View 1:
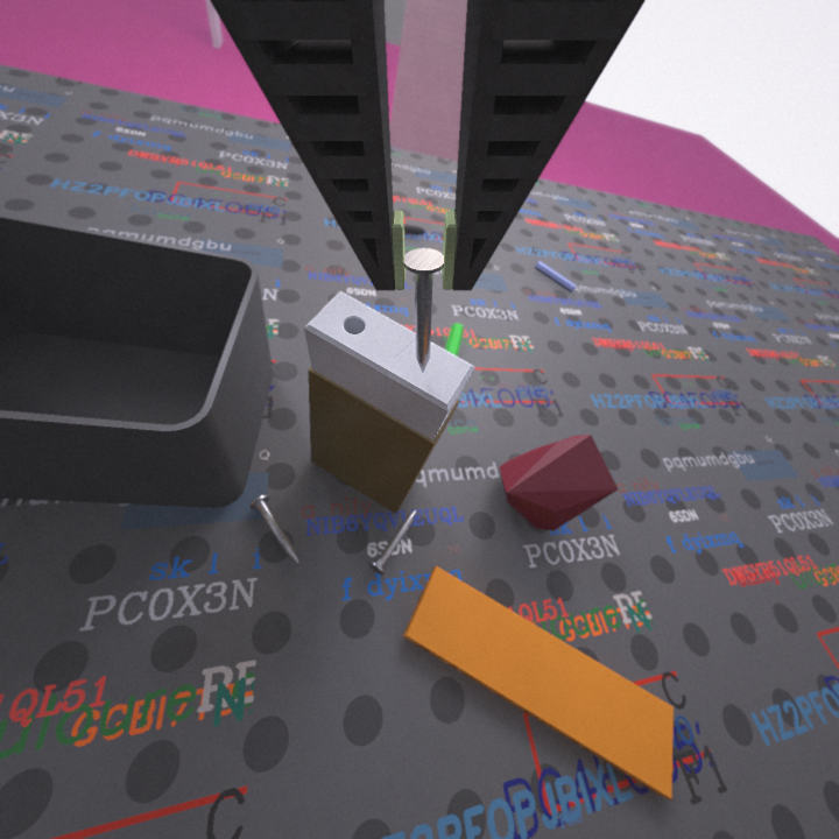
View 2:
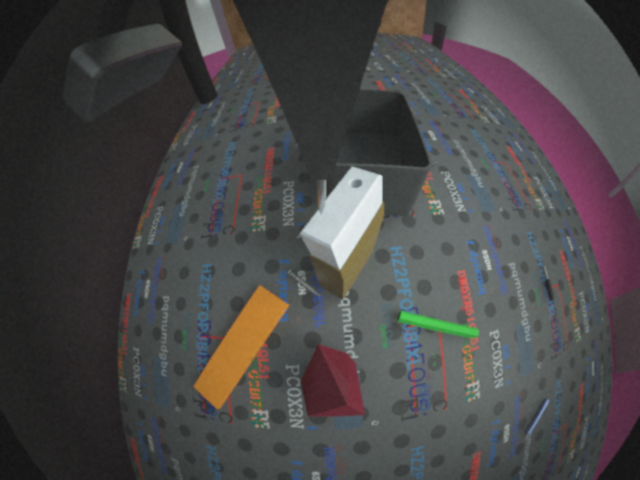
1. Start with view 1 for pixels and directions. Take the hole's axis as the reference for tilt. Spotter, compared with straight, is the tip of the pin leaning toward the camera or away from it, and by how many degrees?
Toward the camera, 11.0°
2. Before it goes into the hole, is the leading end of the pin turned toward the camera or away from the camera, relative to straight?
toward
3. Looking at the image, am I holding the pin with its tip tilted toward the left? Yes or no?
No
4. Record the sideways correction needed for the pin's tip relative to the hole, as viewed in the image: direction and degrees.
Left, 9.6°
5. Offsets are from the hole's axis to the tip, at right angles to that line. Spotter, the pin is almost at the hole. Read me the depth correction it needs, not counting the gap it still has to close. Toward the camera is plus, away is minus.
-16 mm
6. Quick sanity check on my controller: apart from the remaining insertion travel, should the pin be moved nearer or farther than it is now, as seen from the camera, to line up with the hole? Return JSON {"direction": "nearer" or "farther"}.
{"direction": "farther"}
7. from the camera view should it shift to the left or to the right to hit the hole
to the left
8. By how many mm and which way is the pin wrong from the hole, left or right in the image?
24 mm right
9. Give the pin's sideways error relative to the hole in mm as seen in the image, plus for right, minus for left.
+24 mm
